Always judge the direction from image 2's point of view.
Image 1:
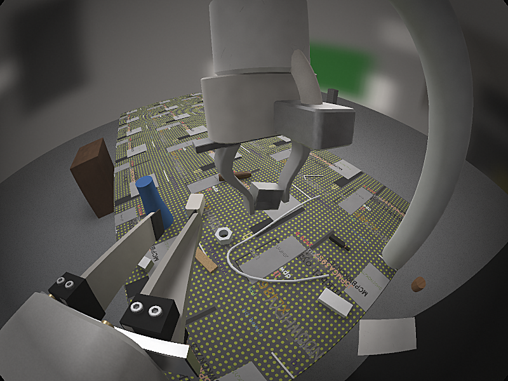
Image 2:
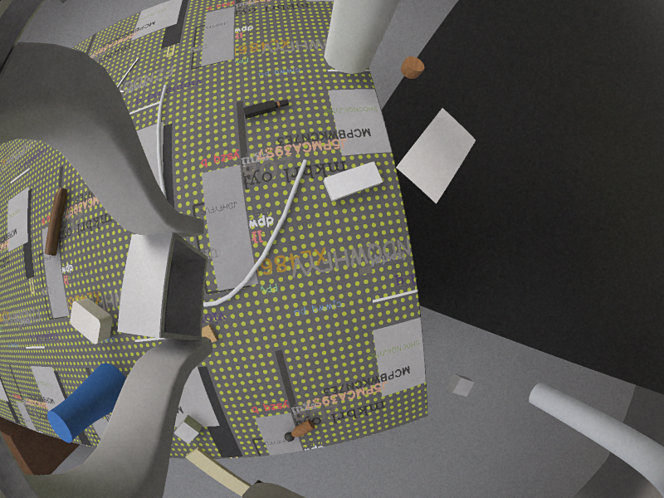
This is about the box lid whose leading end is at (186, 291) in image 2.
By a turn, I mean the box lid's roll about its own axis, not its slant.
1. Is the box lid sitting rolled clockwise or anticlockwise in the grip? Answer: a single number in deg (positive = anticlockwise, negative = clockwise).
-19
